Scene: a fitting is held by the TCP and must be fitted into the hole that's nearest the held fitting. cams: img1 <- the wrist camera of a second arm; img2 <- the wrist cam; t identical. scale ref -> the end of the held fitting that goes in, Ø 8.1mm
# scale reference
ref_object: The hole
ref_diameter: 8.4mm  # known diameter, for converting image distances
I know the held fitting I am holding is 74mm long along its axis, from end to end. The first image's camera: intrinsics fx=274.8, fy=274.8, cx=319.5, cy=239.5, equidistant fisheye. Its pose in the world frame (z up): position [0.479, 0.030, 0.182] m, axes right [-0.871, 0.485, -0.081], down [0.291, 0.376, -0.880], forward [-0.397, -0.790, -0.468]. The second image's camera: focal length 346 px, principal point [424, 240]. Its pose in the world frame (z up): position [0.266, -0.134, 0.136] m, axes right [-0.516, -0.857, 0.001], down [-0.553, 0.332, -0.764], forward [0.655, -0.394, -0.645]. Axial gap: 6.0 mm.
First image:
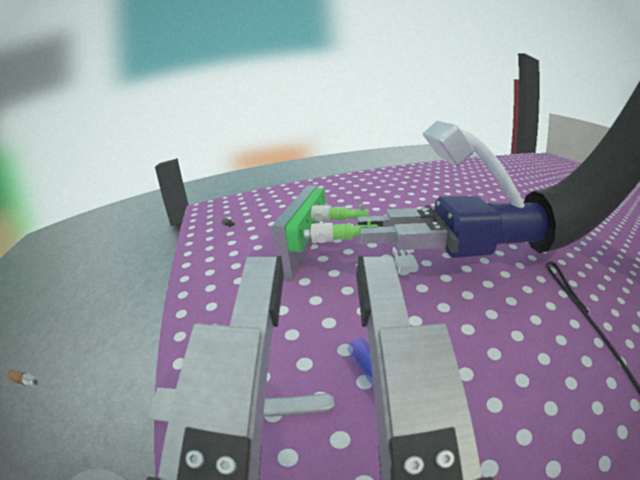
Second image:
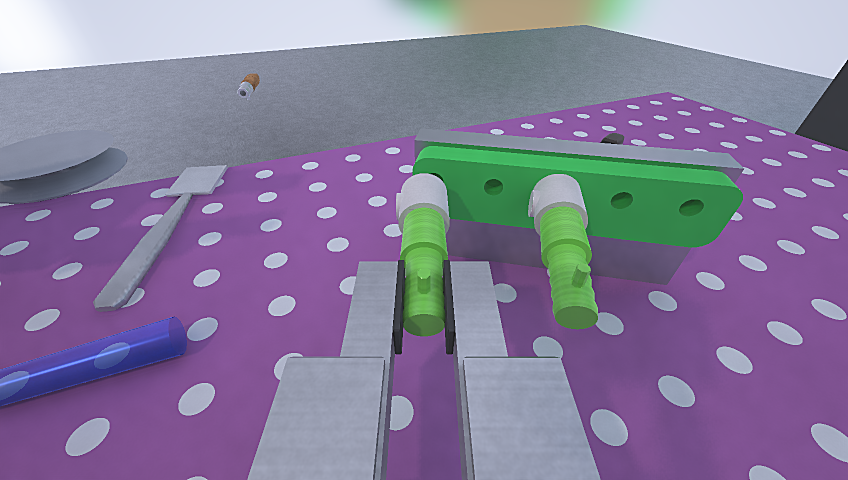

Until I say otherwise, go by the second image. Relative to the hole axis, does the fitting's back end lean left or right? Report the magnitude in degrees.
right, 11°
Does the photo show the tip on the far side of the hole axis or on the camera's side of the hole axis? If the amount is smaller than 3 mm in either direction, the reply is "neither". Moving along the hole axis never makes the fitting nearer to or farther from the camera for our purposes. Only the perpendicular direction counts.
neither
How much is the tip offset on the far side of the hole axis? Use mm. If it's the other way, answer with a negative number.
0
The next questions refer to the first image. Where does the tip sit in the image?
[304, 233]
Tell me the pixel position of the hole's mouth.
[300, 233]
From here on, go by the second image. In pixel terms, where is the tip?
[423, 184]
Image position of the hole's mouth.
[434, 181]
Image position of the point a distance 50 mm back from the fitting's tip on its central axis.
[423, 264]
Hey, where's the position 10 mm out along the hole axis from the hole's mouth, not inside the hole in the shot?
[430, 192]
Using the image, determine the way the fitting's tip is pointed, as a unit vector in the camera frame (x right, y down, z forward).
[0.00, -0.65, 0.76]
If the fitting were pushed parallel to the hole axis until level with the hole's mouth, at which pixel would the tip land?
[426, 177]
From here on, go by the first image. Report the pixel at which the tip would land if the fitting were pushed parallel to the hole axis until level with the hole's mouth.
[299, 233]
